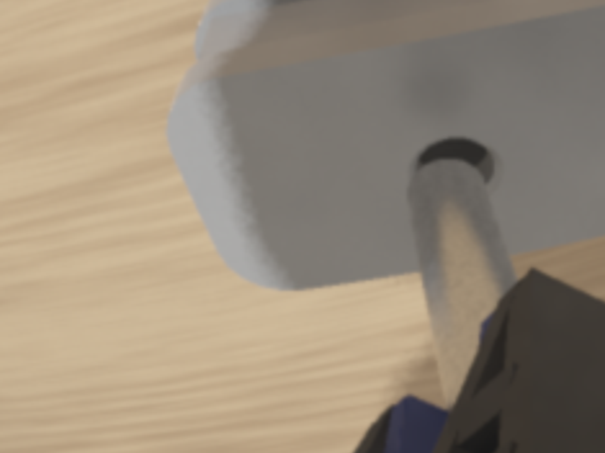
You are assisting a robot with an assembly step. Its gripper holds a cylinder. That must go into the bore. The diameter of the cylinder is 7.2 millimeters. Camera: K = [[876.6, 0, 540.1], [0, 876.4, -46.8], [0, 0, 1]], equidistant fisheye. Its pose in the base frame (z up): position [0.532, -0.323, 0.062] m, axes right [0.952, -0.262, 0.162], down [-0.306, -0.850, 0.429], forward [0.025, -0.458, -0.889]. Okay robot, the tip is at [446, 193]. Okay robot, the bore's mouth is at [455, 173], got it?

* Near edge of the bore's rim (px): [452, 142]
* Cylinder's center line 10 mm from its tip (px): [462, 257]
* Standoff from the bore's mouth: 7.7 mm
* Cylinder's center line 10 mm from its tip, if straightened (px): [455, 273]
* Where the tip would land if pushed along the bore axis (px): [440, 142]
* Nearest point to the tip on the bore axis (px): [463, 226]
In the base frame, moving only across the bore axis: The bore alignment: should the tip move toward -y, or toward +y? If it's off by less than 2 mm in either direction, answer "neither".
-y
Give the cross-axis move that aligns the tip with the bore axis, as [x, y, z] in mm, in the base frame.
[0.1, -4.4, 0.0]
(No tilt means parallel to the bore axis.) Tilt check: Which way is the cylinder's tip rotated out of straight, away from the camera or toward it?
The tip is rotated 9.4° away from the camera.
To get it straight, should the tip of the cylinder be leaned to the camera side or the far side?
Lean it 9.4° to the camera side.
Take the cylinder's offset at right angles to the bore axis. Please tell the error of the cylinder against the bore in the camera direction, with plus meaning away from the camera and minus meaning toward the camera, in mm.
-4.2 mm
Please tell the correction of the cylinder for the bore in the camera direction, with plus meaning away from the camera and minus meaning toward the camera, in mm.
+4.2 mm
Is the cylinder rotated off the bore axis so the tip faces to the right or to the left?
Left
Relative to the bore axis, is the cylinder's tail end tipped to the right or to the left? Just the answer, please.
Right
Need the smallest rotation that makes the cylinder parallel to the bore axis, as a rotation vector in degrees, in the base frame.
[8, -6, 0]
